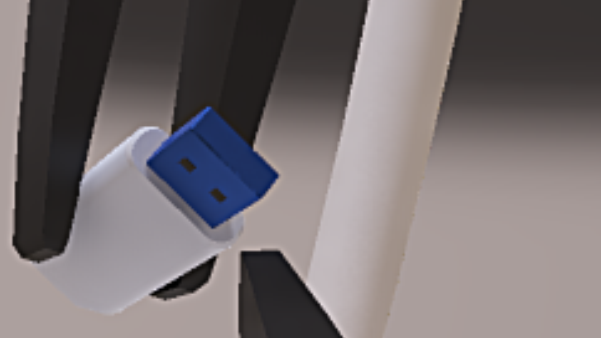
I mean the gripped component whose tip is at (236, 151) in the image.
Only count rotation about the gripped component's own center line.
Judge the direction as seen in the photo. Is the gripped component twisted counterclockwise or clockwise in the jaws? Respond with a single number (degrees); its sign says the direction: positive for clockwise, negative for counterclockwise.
30

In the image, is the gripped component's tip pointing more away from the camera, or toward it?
Toward
